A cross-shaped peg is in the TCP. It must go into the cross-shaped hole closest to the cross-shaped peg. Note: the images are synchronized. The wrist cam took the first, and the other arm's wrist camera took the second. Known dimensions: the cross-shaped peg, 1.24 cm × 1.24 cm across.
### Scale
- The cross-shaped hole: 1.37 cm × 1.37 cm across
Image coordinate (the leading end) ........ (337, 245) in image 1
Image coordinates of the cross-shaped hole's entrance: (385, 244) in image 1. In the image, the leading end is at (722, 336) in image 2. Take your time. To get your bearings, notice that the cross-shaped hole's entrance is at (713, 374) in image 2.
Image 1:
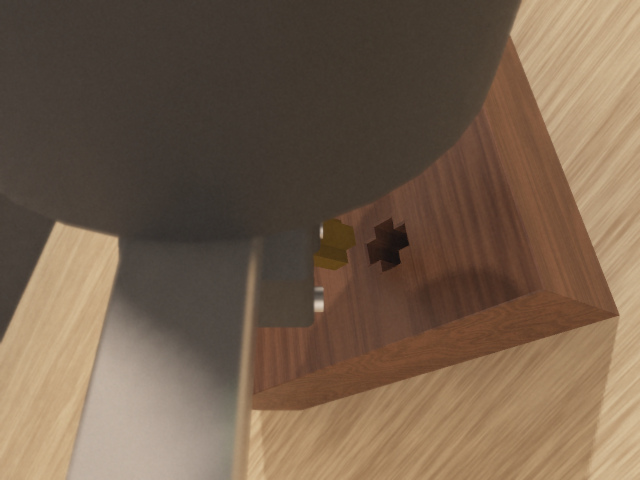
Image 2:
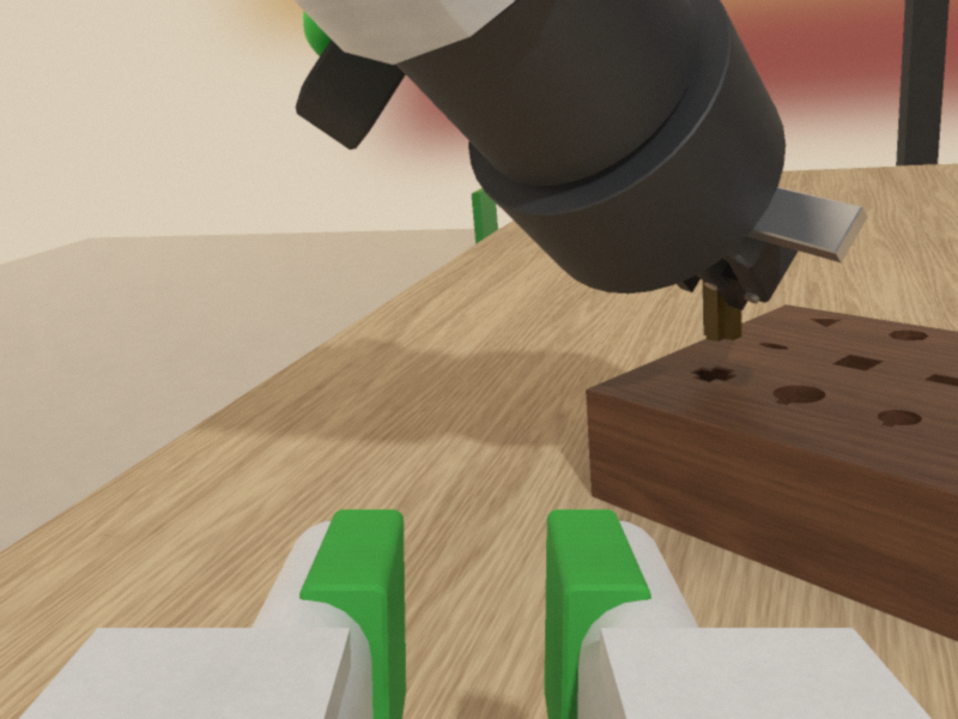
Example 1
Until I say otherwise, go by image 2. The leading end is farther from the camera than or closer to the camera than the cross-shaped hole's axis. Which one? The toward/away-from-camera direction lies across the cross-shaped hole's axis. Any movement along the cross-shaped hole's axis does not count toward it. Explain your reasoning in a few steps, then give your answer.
Image 2: leading end at (722, 336), cross-shaped hole at (713, 374)
Image 1: leading end at (337, 245), cross-shaped hole at (385, 244)
Let g be the gap along the axis, d the offset away from image 2's camera, and s the offset to the right in image 2
s ≈ 3.1 mm
In image 2 it looks 13.3 mm out along the axis: 0.94 g + 0.34 d = 13.3
In image 1 it looks 4.2 mm across the axis (down is positive): 0.95 d - 0.3 s = 4.2
Solving: g = 12.2 mm, d = 5.4 mm
So: Farther
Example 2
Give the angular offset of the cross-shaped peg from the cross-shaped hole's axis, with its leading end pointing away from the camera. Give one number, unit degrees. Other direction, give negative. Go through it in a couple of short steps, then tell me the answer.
If it were straight, the cross-shaped peg would be seen about 72° from end-on
It's seen about 74° from end-on
Its tail end leans 74 - 72 = 2° farther from the camera, so its leading end points closer to the camera
So: -2
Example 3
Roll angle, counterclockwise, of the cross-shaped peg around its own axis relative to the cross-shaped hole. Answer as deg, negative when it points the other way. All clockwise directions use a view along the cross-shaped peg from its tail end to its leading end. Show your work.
Across its leading end, its midline runs from (707, 333) to (737, 338)
Matched to the cross-shaped hole, that would run from (707, 333) to (737, 338)
So it's rolled about 0°
So: 0
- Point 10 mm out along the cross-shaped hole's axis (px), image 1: (360, 235)
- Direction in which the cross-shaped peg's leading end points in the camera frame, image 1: [0.74, 0.20, 0.65]
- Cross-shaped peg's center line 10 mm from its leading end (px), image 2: (722, 308)
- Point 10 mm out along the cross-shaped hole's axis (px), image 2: (713, 347)
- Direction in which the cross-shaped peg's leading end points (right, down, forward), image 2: [0.09, 0.95, 0.30]
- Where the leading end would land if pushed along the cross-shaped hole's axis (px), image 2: (722, 368)
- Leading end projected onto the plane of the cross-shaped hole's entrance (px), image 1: (369, 254)
